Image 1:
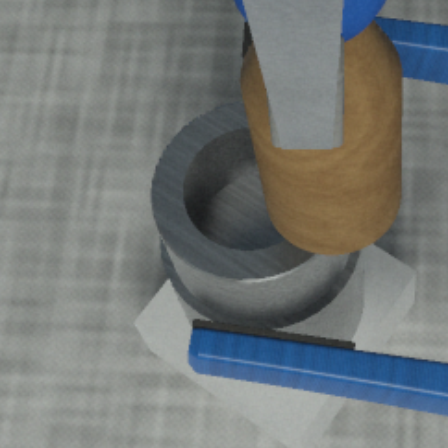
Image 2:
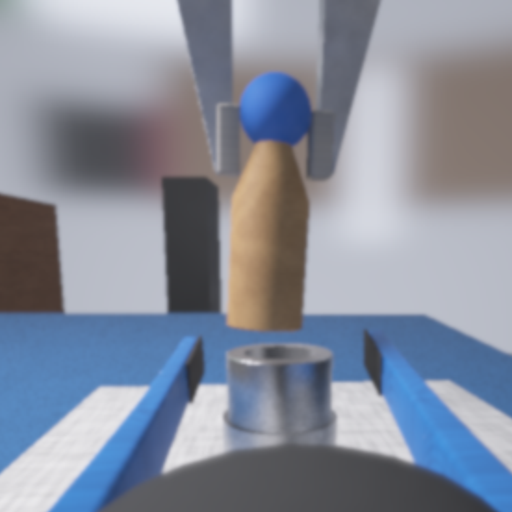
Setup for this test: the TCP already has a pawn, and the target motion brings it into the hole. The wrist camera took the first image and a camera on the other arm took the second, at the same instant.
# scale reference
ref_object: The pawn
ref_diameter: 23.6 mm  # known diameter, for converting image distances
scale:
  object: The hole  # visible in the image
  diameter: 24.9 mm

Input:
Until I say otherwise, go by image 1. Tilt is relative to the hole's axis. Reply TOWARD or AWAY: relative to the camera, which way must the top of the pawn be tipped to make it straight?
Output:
TOWARD
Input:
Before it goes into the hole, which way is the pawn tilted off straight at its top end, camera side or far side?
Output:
Far side
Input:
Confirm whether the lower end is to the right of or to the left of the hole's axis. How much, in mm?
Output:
Right, 14.4 mm
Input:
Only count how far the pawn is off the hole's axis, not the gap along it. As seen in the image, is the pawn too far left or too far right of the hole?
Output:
Too far right
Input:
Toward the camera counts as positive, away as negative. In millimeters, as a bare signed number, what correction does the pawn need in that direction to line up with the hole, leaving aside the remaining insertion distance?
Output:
-9.0
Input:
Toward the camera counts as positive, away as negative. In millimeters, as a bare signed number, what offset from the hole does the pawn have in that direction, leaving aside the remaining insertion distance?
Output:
9.0
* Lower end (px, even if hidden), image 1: (333, 194)
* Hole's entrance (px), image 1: (250, 187)
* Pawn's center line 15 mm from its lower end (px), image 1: (329, 151)
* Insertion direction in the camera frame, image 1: [0.03, 0.44, 0.90]
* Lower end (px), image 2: (264, 327)
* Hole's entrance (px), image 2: (279, 352)
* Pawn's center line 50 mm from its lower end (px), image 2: (273, 160)
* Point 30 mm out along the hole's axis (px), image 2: (279, 265)
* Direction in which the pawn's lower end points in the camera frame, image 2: [-0.06, 0.99, 0.15]
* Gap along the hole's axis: 11.3 mm
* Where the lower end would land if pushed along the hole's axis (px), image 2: (265, 362)
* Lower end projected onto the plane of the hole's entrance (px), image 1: (335, 219)
